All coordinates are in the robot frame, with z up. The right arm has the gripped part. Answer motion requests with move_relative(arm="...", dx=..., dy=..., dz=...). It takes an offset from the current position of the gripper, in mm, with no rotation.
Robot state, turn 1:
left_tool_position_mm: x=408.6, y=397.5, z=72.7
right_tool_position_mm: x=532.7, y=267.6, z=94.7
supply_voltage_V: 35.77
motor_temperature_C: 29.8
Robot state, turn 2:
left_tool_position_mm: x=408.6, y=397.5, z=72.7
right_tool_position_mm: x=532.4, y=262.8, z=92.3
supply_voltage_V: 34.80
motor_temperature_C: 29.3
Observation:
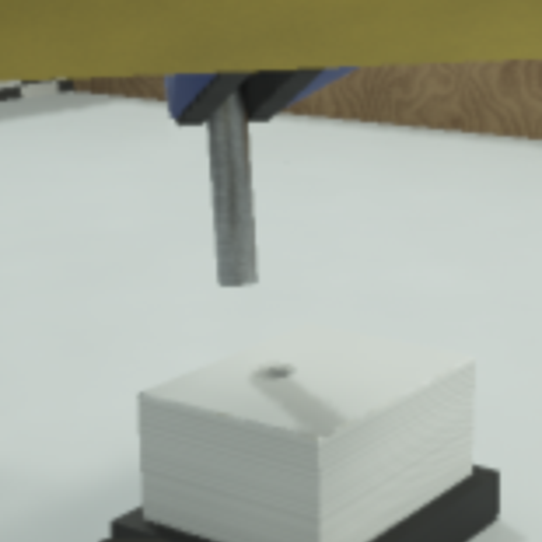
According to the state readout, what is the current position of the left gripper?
x=408.6, y=397.5, z=72.7
